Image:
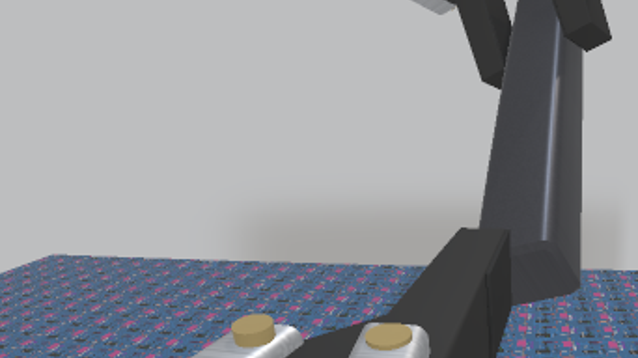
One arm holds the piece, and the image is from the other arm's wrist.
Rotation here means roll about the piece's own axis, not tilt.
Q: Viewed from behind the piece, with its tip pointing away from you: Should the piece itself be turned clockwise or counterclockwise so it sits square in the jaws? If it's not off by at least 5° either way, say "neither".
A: clockwise
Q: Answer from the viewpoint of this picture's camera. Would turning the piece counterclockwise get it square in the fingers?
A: yes
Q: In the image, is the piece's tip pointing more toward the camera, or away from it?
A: toward
